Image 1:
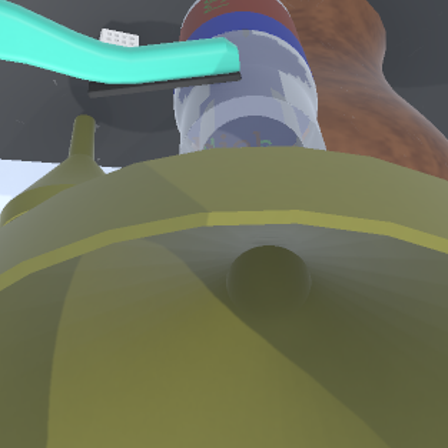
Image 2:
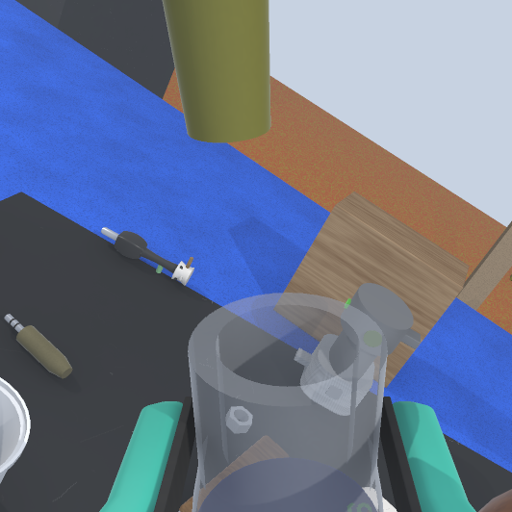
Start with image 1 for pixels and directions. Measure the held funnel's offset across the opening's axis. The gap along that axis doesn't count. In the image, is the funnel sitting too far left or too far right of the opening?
Right

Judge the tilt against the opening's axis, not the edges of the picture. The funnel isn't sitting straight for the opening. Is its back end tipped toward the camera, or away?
Toward

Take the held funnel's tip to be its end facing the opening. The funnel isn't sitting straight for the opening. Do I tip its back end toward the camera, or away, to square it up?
Away

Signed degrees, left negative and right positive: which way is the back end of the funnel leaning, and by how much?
-3.6°

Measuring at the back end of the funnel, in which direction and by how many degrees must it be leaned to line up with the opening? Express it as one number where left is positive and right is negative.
-3.6°

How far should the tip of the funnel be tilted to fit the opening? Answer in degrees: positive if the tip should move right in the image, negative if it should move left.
-3.6°

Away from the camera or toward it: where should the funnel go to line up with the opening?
Away from it
